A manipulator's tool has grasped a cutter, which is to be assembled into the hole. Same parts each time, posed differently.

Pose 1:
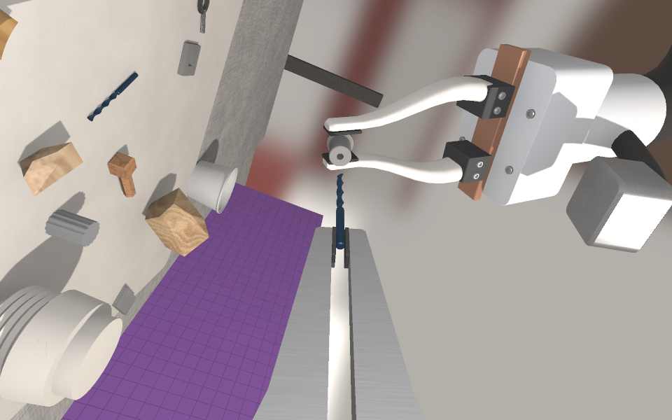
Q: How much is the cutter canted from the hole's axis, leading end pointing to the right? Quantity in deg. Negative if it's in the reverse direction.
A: 0

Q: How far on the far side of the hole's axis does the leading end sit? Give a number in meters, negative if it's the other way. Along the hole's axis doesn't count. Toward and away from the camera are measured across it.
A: 0.0000
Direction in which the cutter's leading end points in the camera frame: [0.01, -0.56, 0.83]

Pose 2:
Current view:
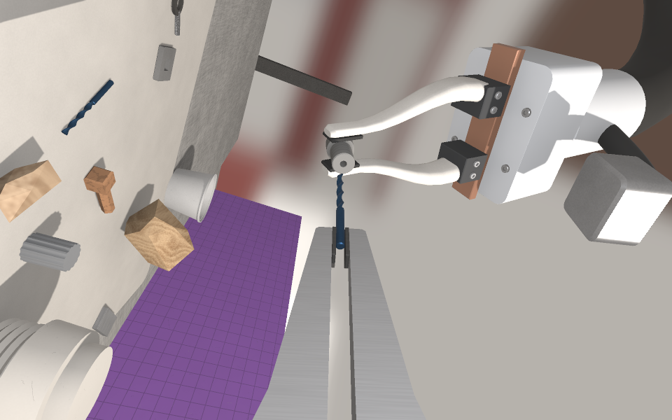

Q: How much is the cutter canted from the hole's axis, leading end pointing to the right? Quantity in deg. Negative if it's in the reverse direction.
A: 5

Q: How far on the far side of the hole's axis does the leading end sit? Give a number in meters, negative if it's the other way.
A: -0.0005
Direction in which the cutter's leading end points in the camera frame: [0.01, -0.56, 0.83]
